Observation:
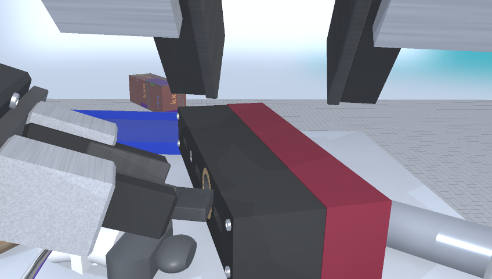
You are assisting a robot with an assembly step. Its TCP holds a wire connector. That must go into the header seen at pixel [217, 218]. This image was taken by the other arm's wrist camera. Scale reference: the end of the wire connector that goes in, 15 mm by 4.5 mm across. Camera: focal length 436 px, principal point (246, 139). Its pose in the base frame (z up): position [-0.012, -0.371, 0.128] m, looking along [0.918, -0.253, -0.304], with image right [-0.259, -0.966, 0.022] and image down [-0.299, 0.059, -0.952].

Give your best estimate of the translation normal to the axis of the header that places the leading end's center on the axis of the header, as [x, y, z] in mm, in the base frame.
[35.3, 0.0, -24.3]
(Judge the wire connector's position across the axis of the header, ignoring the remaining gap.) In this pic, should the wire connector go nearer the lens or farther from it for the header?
Farther
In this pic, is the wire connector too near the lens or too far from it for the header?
Too near
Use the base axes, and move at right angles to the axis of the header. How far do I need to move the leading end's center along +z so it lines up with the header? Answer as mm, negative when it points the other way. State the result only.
-24
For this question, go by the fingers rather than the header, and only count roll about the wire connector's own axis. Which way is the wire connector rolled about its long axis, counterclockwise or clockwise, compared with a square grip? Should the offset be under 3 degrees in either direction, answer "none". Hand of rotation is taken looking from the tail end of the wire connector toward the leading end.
none
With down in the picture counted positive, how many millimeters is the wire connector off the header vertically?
-5 mm
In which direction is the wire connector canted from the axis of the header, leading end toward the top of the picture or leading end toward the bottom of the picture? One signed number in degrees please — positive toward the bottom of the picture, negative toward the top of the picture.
11
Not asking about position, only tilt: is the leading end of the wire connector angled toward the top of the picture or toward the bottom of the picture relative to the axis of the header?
down
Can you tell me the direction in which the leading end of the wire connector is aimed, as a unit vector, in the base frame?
[-0.35, -0.94, -0.03]
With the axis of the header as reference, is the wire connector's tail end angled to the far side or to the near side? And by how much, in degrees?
far side, 17 degrees
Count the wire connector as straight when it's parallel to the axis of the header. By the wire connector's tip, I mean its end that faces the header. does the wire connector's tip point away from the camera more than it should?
no
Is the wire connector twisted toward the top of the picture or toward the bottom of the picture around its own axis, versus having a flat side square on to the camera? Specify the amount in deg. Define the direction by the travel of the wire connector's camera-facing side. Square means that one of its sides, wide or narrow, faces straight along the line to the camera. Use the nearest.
down, 27 degrees
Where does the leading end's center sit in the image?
(210, 205)
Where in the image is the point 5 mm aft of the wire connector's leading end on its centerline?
(194, 203)
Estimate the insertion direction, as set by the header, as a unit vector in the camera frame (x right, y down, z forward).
[0.97, -0.06, 0.25]
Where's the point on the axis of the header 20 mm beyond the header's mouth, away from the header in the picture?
(169, 224)
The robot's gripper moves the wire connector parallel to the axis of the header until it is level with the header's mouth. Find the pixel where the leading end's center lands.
(239, 202)
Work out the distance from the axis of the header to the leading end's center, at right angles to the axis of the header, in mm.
43 mm
